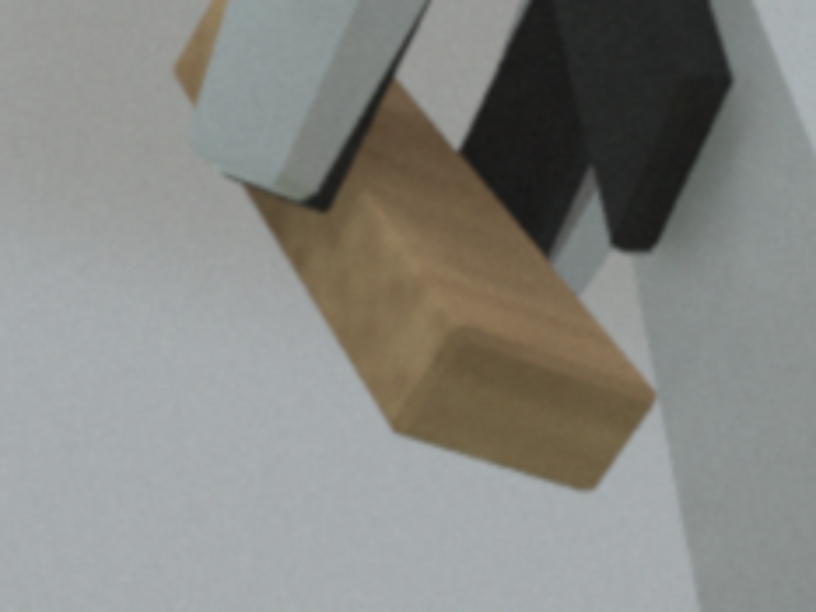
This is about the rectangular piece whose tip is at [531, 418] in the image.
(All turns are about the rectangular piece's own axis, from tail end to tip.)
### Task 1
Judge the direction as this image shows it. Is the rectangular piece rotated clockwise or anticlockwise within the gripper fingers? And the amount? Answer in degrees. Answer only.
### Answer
anticlockwise, 10°
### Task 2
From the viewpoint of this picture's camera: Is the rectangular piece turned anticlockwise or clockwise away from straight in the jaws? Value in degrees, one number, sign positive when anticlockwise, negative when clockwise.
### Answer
10
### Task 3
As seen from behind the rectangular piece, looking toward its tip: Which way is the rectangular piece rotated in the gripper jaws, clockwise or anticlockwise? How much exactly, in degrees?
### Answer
clockwise, 10°
